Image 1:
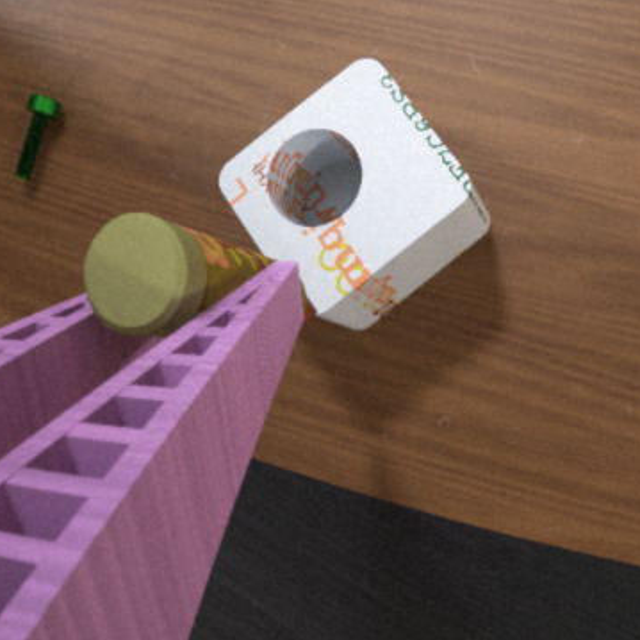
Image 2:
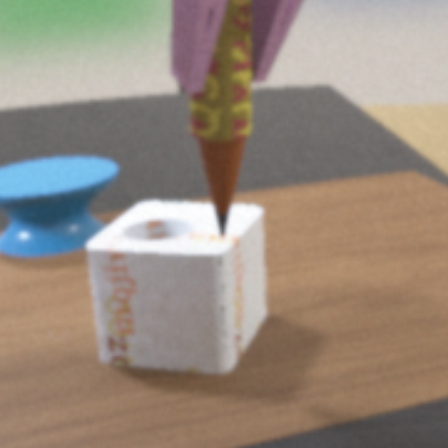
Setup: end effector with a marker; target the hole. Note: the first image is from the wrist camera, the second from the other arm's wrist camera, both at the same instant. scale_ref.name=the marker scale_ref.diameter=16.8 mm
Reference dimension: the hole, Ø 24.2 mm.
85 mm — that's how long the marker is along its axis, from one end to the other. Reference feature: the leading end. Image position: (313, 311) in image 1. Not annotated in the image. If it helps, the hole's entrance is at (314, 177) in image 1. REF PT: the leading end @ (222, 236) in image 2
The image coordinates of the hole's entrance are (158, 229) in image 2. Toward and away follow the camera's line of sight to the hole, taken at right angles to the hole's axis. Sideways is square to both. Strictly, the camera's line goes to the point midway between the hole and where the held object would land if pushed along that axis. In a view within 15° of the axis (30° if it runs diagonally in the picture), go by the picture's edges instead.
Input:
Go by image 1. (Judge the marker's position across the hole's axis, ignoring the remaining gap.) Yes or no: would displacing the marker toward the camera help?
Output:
No

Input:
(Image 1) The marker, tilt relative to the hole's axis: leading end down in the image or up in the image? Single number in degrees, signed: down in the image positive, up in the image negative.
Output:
-3

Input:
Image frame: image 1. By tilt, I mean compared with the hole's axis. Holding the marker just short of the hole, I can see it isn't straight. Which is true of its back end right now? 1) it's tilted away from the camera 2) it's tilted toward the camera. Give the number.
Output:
2

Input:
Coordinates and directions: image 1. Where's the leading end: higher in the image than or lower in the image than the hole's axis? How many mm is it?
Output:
26.4 mm lower

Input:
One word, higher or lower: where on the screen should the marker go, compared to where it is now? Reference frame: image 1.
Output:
higher
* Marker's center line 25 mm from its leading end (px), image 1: (276, 304)
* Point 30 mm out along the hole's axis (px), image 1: (271, 139)
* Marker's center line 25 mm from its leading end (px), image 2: (221, 153)
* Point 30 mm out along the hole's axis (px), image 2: (151, 137)
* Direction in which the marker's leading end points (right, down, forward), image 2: [0.00, 0.86, 0.51]
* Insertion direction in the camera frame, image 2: [0.04, 0.88, 0.47]
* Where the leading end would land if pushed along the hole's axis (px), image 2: (223, 251)
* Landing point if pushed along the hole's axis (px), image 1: (319, 314)
